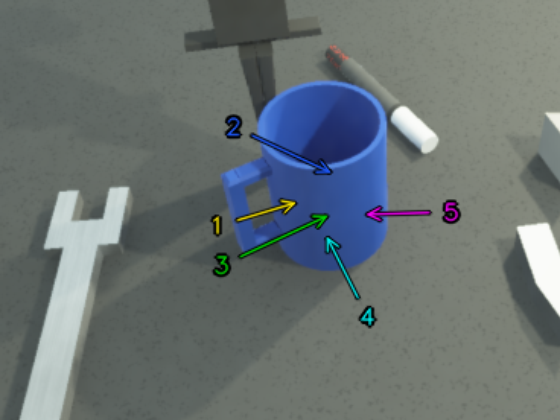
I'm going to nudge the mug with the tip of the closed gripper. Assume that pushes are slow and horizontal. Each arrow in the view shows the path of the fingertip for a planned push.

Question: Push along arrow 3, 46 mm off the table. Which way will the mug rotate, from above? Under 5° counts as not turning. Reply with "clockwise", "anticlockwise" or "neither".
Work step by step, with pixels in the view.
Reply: The push goes from (240, 256) to (326, 216).
In the view, it goes mostly right.
The center of mass is at (319, 188).
The push's line passes below the center of mass.
Pushing right, below the center of mass, turns it counterclockwise.
Answer: anticlockwise
